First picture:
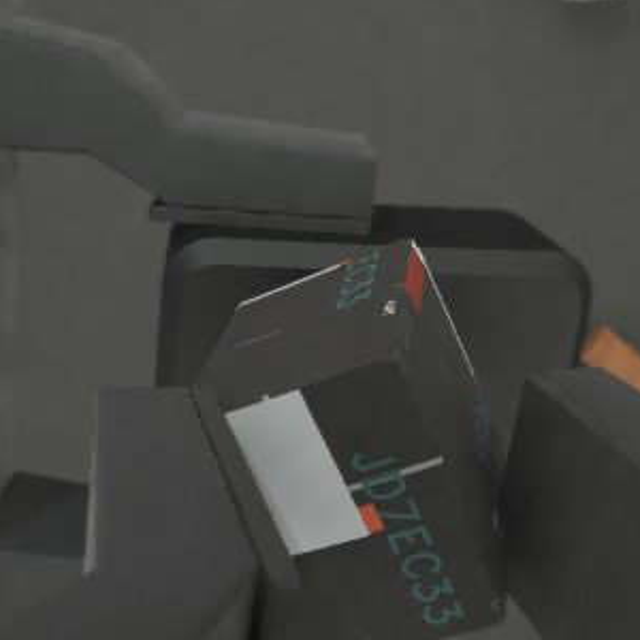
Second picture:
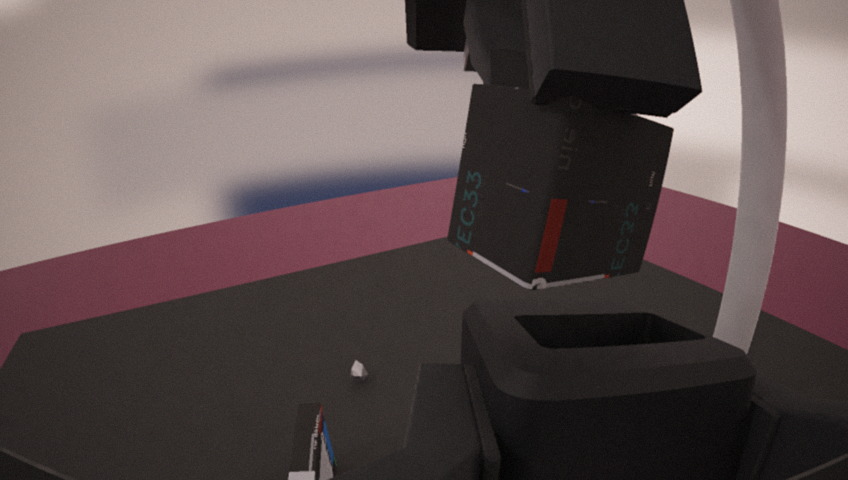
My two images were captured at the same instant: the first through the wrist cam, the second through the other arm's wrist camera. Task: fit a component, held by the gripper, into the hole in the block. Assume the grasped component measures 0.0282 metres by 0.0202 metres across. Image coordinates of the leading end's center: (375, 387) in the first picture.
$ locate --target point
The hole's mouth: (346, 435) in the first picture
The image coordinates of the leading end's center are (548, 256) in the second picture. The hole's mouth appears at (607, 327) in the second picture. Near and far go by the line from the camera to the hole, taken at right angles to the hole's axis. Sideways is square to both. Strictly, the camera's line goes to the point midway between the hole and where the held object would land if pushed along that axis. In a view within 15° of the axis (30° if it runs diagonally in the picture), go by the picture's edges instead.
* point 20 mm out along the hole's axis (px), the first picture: (371, 522)
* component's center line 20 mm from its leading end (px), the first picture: (349, 499)
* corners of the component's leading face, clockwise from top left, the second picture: (443, 239), (560, 234), (642, 272), (528, 291)
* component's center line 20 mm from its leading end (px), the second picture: (574, 135)
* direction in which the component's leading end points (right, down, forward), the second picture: [-0.15, 0.95, 0.29]
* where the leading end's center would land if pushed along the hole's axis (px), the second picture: (543, 329)
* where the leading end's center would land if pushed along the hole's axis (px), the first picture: (358, 344)
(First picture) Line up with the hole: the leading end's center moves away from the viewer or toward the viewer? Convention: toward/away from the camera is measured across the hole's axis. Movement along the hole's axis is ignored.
away
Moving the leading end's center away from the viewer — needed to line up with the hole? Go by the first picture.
yes
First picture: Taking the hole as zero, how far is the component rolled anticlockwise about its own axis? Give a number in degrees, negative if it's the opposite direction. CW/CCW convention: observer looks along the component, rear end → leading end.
30.8
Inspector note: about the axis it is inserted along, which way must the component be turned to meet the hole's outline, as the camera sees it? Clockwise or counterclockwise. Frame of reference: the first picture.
clockwise
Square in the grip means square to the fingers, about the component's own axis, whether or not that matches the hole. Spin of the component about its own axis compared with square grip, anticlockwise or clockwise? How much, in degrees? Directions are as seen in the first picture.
anticlockwise, 33.8°
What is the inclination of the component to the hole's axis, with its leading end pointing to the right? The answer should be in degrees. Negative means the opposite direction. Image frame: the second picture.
-11.6
